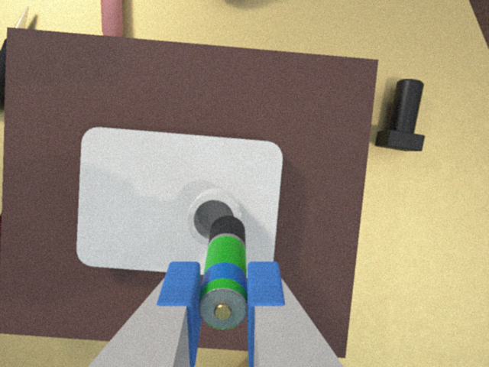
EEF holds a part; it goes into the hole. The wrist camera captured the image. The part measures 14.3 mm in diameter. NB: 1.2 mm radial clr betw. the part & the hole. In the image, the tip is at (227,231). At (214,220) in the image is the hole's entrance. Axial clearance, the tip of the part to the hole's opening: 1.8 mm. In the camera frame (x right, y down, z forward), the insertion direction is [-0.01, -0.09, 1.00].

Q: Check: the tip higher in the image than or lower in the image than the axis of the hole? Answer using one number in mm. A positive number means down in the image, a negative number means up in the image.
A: 4.3

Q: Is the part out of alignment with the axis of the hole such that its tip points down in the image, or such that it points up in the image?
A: up

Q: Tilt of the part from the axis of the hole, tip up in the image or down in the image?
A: up

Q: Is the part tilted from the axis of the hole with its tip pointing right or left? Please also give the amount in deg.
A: right, 1 degree
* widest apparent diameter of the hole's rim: 41 px
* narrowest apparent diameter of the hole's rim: 40 px
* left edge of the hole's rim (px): (193,220)
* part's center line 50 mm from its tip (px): (223,310)
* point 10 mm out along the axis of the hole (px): (212,224)
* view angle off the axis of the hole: 11 degrees
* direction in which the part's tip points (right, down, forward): [0.00, -0.34, 0.94]
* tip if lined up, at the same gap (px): (213,220)
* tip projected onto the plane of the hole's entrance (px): (227,230)
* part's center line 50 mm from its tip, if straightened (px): (225,268)
